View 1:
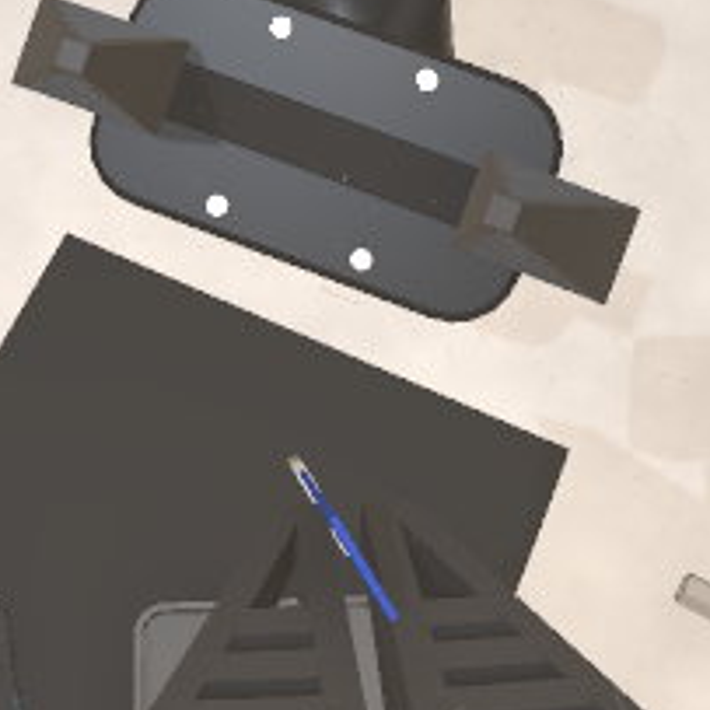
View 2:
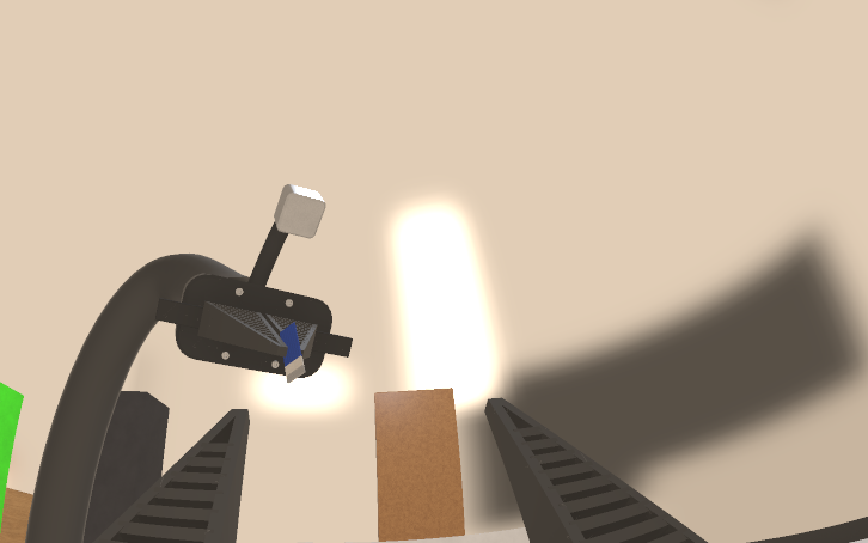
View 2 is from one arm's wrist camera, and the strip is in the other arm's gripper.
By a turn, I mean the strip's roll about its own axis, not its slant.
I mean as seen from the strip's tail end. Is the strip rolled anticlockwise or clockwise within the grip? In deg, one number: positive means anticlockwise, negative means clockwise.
29.9
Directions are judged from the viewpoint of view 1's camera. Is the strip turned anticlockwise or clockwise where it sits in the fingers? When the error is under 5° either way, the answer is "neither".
anticlockwise
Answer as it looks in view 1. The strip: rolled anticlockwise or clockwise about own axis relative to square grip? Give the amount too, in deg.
29.9° anticlockwise
